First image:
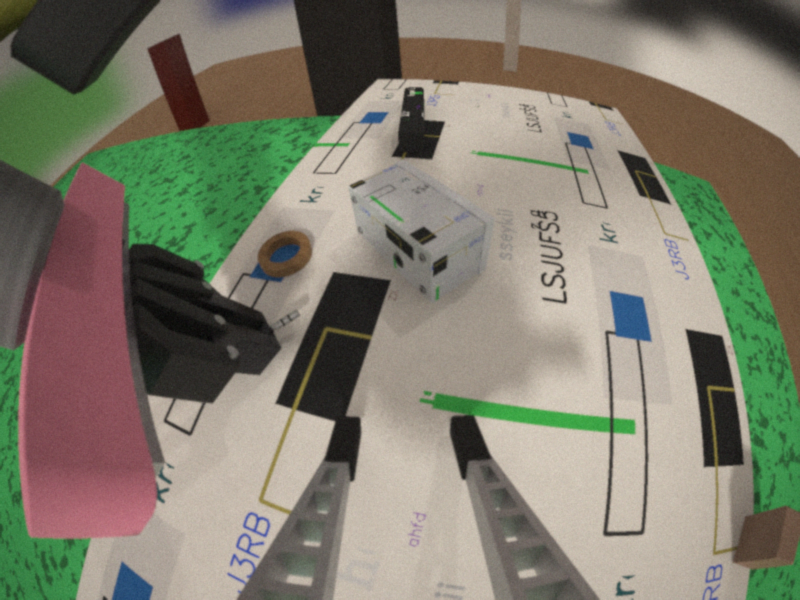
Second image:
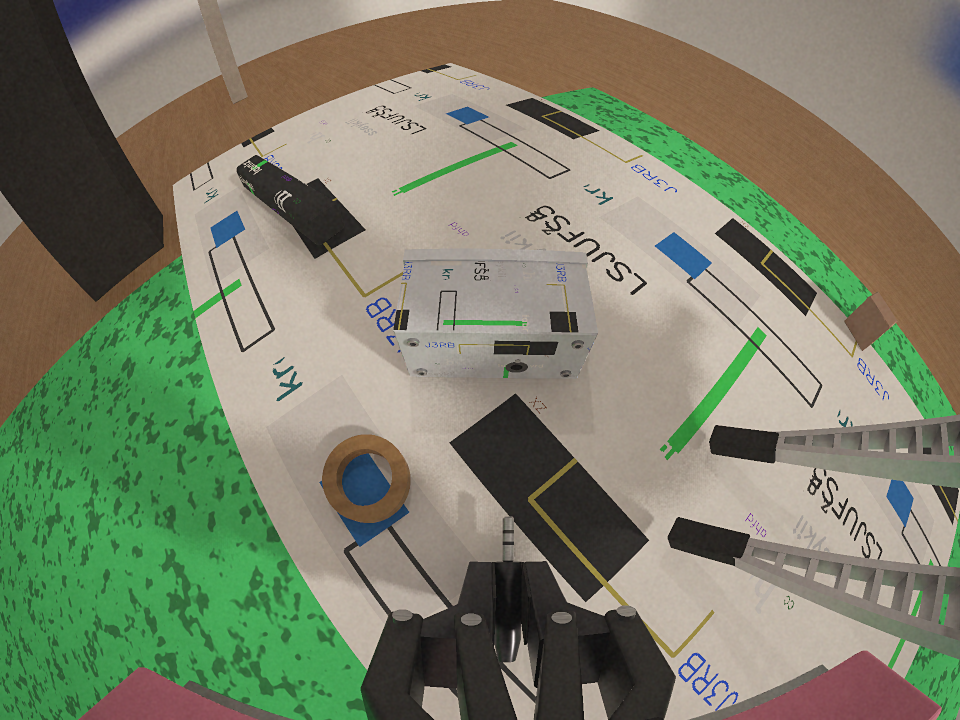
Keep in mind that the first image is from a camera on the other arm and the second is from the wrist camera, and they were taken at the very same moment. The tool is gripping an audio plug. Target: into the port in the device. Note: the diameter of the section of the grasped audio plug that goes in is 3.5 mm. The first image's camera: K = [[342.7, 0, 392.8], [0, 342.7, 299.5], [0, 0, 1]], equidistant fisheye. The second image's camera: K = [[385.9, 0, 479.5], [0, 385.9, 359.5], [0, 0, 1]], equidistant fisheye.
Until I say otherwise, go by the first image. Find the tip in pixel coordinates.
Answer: [298, 312]
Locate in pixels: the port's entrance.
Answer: [398, 260]
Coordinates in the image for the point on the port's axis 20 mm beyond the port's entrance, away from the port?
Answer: [362, 281]
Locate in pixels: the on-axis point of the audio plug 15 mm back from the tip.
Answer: [269, 330]
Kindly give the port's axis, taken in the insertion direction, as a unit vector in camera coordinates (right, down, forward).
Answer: [0.81, -0.51, 0.30]
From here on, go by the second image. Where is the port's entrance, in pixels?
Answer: [516, 367]
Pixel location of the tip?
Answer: [508, 516]
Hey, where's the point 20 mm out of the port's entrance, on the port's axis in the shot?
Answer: [518, 421]
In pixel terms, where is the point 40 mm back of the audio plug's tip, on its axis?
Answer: [507, 643]
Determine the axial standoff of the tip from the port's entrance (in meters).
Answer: 0.0514 m
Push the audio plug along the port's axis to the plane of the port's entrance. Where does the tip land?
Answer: [507, 366]
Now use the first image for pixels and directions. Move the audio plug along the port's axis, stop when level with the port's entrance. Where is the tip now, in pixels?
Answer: [394, 255]
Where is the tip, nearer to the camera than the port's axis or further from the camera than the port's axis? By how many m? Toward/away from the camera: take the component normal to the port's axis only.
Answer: Further, 0.0018 m
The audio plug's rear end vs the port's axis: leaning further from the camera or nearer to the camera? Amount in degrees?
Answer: Further, 1 degree
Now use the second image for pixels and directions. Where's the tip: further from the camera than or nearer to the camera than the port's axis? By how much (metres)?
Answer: Nearer, 0.0007 m
